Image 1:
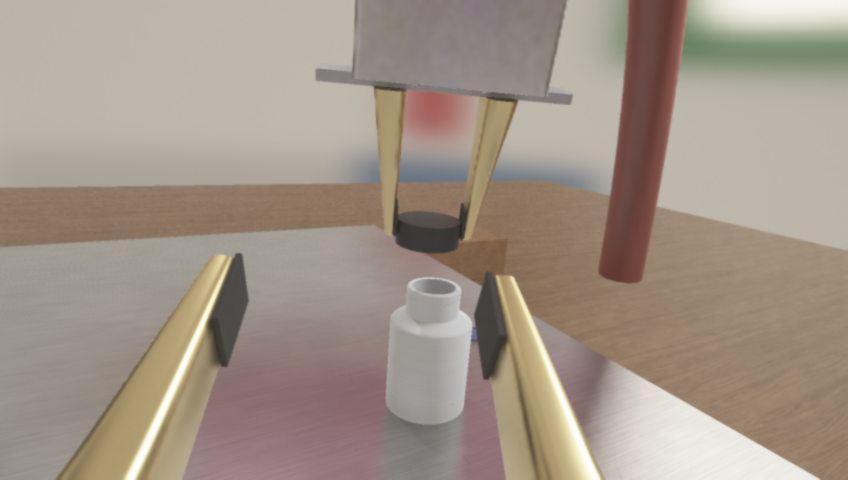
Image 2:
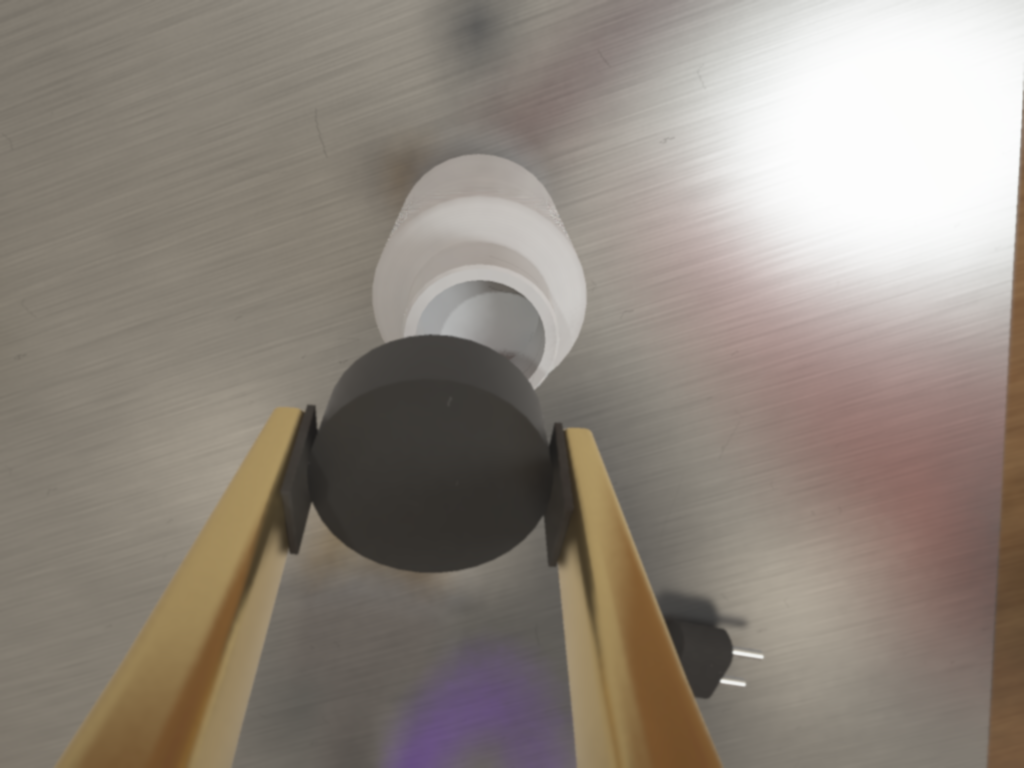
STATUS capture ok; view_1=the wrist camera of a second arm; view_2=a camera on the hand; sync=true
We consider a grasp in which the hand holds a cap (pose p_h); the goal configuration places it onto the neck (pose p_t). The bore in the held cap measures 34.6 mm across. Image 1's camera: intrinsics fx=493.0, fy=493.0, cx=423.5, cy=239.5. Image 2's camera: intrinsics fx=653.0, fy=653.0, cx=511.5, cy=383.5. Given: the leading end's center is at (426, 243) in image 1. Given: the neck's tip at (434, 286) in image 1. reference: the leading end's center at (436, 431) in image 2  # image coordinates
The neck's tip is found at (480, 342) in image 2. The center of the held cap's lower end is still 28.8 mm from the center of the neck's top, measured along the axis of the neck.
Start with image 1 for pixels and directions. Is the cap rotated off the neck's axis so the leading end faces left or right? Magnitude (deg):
Left, 1 degree
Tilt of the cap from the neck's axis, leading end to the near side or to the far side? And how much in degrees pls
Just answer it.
Far side, 2 degrees
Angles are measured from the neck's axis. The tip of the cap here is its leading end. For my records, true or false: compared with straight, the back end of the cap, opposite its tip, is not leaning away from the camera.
True
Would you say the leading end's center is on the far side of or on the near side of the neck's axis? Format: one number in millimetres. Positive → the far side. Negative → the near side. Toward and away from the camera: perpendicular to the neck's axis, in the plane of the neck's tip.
-5.7
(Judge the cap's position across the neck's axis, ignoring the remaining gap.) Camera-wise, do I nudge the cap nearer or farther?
farther
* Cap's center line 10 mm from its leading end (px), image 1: (428, 227)
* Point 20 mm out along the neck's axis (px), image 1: (436, 255)
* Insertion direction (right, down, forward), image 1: [-0.07, 0.96, 0.26]
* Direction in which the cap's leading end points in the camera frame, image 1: [-0.09, 0.95, 0.29]
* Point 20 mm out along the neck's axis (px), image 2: (481, 387)
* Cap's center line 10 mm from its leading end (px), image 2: (433, 466)
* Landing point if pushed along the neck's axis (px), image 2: (443, 359)
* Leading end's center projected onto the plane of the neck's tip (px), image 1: (423, 288)
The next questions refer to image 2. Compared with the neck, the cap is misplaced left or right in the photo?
Left
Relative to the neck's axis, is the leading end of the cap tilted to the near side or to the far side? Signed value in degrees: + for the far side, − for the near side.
-2
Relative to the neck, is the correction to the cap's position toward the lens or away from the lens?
Toward the lens
